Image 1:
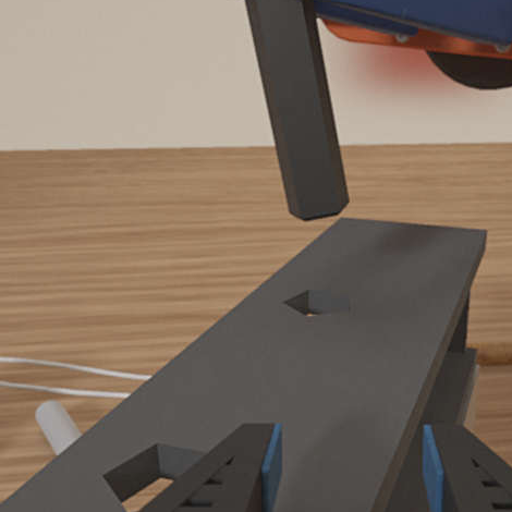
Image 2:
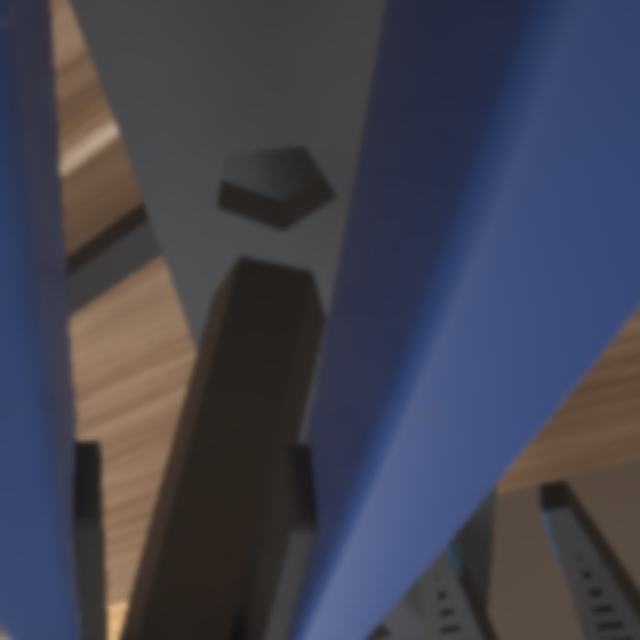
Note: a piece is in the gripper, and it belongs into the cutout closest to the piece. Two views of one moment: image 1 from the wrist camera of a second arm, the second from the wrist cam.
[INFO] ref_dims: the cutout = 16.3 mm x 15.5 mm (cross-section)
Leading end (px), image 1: (320, 214)
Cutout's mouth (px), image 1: (319, 302)
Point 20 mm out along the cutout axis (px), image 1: (318, 218)
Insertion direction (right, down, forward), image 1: [-0.01, 0.93, 0.37]
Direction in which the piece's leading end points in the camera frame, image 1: [0.18, 0.93, 0.32]
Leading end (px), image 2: (273, 288)
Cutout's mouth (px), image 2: (273, 187)
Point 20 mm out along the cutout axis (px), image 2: (275, 294)
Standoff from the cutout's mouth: 20.6 mm
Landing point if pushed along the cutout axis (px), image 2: (271, 179)
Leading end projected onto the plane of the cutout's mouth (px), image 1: (321, 299)

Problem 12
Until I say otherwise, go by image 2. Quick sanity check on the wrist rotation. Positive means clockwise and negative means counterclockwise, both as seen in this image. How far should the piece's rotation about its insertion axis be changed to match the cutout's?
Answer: -15°

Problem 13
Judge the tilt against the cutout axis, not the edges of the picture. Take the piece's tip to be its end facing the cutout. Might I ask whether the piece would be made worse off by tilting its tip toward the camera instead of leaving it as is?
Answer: Yes

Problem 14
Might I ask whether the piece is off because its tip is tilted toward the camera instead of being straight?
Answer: Yes

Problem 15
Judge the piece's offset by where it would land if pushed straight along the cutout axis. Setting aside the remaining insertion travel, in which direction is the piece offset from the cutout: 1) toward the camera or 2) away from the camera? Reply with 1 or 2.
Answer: 1

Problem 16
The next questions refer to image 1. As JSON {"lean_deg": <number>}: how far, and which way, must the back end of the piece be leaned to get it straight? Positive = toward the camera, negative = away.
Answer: {"lean_deg": 3}

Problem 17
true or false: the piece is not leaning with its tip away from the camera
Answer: true

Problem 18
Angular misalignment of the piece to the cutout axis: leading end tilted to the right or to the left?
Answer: Right

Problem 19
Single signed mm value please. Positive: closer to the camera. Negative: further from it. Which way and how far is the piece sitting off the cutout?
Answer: -1.5

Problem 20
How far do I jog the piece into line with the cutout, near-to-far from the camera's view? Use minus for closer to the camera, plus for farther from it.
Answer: -1.5 mm
